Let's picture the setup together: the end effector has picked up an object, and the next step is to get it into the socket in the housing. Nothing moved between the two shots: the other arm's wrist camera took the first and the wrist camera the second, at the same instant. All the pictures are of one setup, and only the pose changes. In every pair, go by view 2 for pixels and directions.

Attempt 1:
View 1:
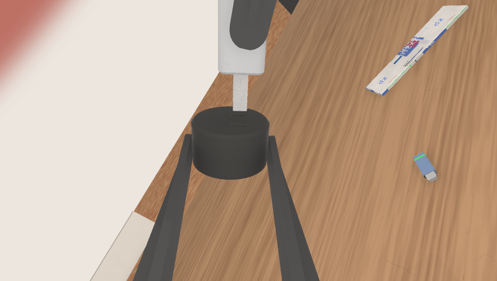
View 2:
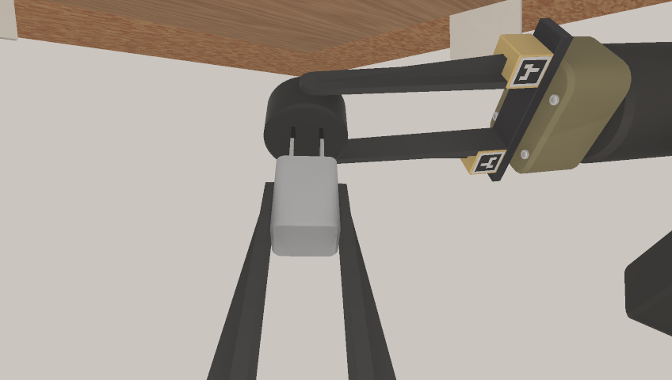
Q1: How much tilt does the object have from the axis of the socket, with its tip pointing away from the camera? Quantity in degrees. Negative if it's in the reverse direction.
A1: 0
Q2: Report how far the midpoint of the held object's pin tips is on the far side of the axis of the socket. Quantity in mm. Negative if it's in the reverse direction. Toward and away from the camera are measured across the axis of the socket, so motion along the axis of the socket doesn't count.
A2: 0.0
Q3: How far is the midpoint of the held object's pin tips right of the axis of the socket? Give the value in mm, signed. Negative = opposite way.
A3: 0.0
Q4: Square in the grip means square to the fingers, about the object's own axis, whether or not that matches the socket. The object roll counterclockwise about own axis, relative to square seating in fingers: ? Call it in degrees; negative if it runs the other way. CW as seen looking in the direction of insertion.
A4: 0
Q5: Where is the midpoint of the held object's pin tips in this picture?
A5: x=307, y=143
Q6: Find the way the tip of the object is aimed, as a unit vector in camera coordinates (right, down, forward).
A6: [-0.04, -0.72, 0.69]
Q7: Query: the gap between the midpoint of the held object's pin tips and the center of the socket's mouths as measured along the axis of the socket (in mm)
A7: 7.1 mm

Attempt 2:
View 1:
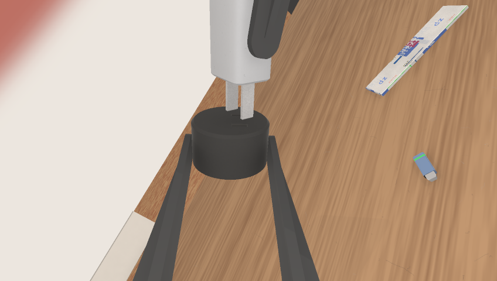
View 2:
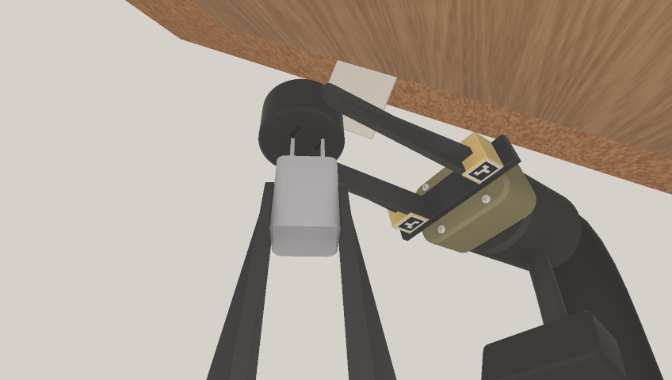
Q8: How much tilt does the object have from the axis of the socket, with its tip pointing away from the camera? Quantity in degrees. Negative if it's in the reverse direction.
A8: 0
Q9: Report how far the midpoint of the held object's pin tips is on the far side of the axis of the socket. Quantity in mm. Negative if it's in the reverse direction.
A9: 0.0
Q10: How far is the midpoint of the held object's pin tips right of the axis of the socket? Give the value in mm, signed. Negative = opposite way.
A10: 0.0
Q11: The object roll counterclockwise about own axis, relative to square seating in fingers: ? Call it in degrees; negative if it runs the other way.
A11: 0
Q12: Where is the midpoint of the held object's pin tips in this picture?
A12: x=307, y=143
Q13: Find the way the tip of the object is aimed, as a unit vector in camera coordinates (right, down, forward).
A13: [-0.03, -0.73, 0.69]
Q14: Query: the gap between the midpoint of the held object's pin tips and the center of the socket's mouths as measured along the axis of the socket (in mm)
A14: 3.0 mm
